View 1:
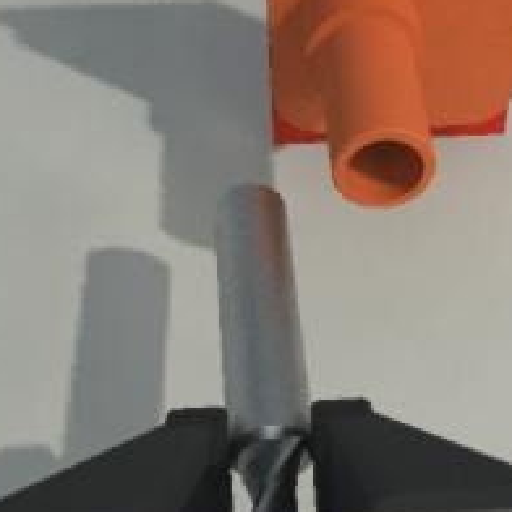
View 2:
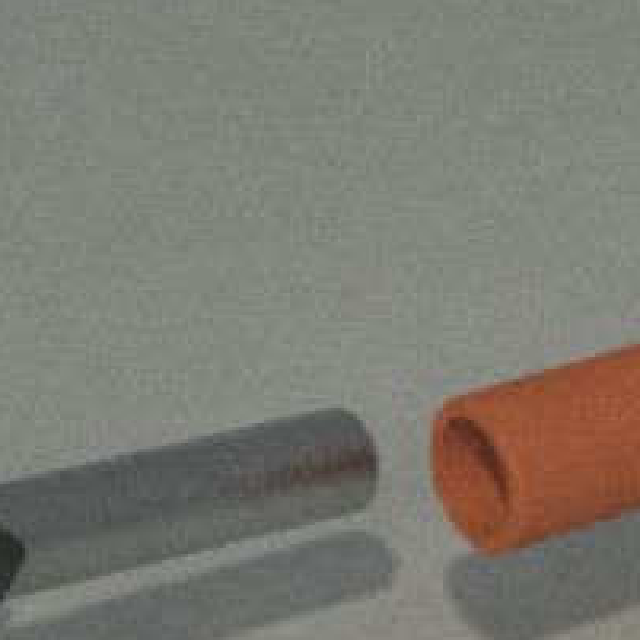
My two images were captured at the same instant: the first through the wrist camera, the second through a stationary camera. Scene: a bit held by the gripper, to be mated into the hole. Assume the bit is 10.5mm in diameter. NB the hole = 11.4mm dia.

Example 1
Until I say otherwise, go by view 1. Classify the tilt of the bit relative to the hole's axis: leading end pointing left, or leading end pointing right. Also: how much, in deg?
left, 2°
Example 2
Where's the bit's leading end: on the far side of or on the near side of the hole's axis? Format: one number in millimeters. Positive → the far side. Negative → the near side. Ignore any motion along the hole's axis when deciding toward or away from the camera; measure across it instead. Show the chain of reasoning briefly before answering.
View 1: leading end at (249, 208), hole at (384, 171)
View 2: leading end at (355, 457), hole at (472, 477)
Let g be the gap along the axis, d the offset away from view 1's camera, and s the offset to the right in view 1
s ≈ -19.7 mm
In view 1 it looks 1.7 mm out along the axis: 0.67 g + 0.74 d + 0.07 s = 1.7
In view 2 it looks -5.2 mm across the axis (down is positive): 0.9 d + 0.43 s = -5.2
Solving: g = 0.6 mm, d = 3.6 mm
So: 3.6
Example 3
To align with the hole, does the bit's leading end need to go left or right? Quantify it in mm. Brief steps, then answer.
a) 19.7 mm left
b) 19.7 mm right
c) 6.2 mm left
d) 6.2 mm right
Leading end at (249, 208), hole at (384, 171)
Gap along the axis ≈ 0.4 mm
Pushed straight in, it lands at (249, 205)
Its miss has a component of 137.5 px left
Scale that way ≈ 6.98 px/mm
Offset = 137.5 / 6.98 = 19.7 mm
So: b
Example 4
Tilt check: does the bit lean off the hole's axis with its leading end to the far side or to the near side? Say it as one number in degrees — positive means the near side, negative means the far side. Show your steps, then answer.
If it were straight, the bit would be seen about 43° from end-on
It's seen about 39° from end-on
Its tail end leans 43 - 39 = 4° to the near side, so its leading end points to the far side
So: -4
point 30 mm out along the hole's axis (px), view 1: (411, 331)
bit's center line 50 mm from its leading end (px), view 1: (275, 487)
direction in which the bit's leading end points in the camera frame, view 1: [-0.11, -0.71, 0.69]
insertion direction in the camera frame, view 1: [-0.09, -0.76, 0.64]
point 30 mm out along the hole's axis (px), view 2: (186, 565)
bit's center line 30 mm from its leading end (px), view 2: (83, 522)
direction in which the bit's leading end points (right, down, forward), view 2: [0.81, -0.19, 0.55]
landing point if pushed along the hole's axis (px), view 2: (359, 456)
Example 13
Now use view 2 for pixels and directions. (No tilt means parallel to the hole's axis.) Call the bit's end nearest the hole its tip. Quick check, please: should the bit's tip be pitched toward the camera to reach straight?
Yes
